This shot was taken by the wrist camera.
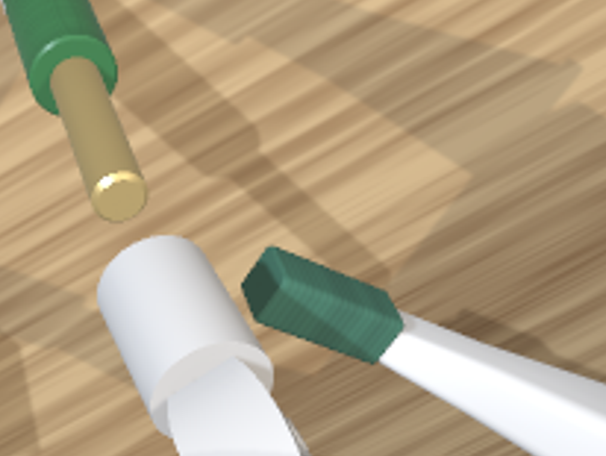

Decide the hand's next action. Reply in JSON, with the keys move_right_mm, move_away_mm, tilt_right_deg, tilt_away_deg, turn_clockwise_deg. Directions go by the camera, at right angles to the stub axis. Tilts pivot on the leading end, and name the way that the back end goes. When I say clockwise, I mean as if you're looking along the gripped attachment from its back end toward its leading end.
{"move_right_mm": 0.0, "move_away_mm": -1.8, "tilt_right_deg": -5, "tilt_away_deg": -1, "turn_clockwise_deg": 0}
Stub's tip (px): (121, 200)
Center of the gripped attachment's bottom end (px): (153, 284)
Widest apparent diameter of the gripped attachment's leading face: 118 px
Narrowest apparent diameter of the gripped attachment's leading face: 88 px
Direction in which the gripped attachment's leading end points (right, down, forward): [-0.30, -0.65, 0.70]
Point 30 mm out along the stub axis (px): (167, 321)
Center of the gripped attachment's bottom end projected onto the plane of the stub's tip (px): (124, 209)
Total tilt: 5°
